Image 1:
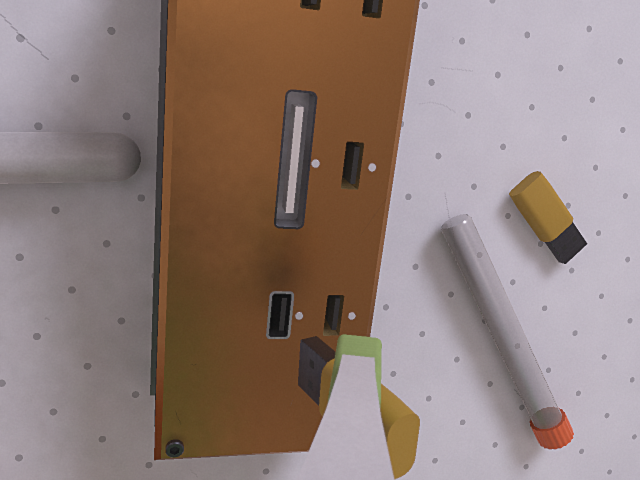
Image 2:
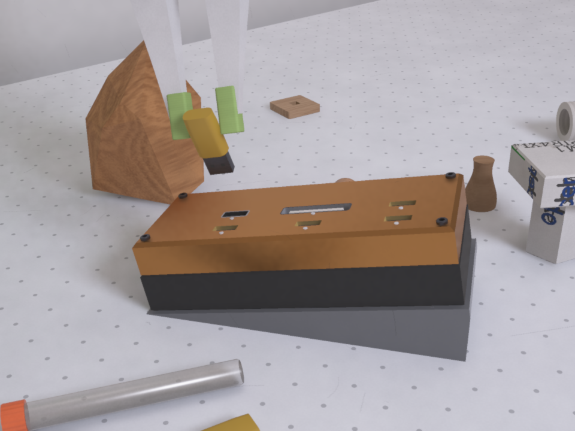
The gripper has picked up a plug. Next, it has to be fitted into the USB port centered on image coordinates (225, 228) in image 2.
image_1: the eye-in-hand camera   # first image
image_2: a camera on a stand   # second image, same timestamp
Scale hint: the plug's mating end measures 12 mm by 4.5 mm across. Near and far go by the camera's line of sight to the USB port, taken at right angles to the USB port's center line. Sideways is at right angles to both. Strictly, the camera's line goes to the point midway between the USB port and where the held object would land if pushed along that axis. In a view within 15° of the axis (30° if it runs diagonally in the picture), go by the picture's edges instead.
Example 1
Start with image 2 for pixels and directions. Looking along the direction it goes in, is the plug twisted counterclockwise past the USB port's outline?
Yes.

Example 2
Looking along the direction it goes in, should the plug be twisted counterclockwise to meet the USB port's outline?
No.

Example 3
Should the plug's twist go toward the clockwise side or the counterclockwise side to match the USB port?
clockwise

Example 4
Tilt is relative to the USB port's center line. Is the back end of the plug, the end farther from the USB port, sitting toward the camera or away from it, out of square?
Toward the camera

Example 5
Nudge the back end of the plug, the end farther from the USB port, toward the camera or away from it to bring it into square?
Away from it

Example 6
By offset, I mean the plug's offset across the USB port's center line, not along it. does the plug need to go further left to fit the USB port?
yes

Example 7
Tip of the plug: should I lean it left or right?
Left.

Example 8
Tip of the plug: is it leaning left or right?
Right.

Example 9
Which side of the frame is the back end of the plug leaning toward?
Left

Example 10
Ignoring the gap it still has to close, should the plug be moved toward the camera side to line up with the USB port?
Yes

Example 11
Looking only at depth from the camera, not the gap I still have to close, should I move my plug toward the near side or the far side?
Toward the near side.
